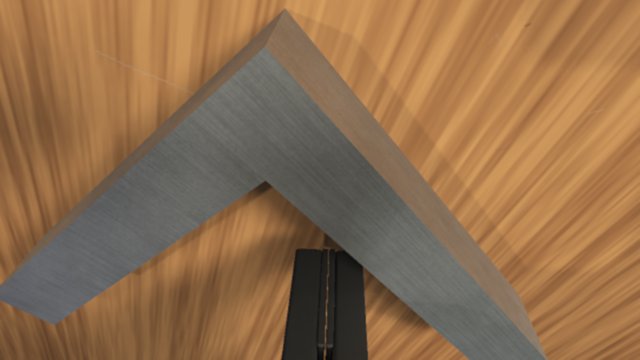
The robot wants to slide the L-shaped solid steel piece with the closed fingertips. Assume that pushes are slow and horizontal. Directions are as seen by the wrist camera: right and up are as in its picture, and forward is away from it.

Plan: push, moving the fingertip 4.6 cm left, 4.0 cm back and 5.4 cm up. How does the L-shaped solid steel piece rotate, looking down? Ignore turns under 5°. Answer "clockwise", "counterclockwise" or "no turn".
no turn

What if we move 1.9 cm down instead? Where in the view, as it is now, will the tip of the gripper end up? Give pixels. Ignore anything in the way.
[328, 316]
